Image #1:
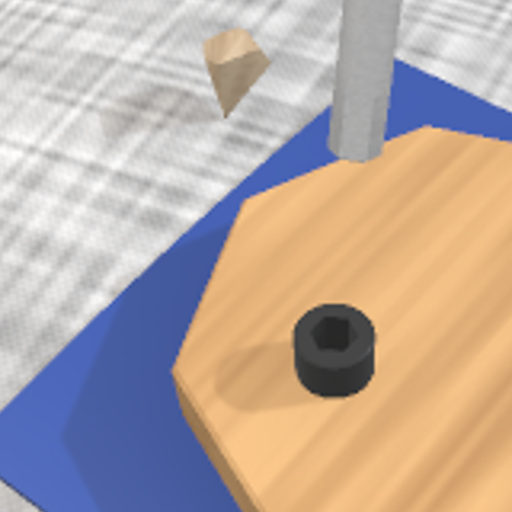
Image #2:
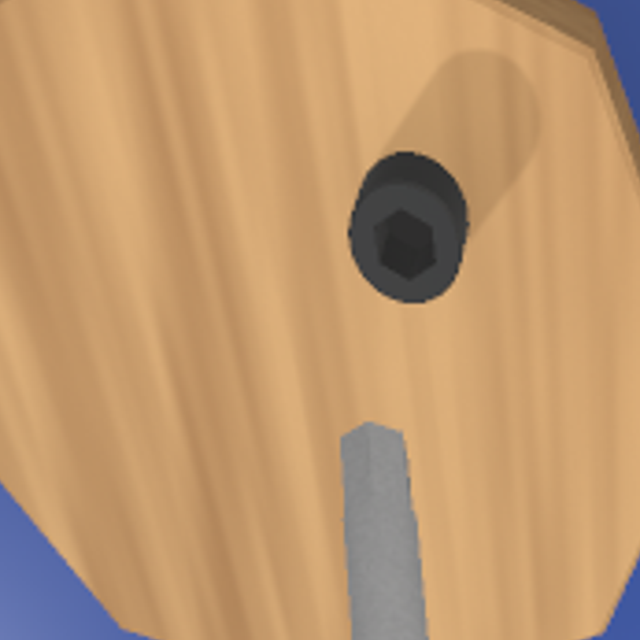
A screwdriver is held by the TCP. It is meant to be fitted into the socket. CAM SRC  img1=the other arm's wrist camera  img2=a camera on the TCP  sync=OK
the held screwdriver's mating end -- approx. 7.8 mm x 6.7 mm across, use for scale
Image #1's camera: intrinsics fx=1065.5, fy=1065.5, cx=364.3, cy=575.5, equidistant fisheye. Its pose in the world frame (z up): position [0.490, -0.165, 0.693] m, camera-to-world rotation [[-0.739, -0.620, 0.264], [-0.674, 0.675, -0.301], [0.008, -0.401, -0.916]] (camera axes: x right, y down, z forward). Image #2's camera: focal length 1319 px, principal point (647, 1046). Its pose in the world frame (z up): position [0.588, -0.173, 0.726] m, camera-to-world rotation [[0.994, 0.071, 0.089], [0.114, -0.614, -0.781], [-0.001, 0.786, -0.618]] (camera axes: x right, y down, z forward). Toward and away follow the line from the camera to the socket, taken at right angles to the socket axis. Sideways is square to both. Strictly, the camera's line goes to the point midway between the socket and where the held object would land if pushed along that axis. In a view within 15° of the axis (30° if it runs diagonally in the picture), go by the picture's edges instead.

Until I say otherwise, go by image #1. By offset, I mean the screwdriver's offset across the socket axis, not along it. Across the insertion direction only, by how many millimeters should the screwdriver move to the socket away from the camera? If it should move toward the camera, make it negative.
-5 mm
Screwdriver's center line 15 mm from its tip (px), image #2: (383, 560)
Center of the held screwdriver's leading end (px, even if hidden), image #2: (373, 444)

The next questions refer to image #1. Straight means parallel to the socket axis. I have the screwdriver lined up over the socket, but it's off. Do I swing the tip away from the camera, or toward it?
Away from the camera.
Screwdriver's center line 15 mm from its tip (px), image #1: (366, 55)

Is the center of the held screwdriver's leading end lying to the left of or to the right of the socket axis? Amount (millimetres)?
3 mm right

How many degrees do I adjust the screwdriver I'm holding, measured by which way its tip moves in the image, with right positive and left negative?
6°
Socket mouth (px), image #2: (405, 245)
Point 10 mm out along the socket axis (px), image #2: (395, 279)
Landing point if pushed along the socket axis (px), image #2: (412, 295)
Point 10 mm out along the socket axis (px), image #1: (333, 297)
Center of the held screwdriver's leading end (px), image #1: (354, 153)
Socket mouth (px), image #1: (334, 334)
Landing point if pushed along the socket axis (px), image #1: (354, 312)

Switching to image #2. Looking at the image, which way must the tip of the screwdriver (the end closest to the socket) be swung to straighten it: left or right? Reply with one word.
right

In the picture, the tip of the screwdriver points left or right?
left
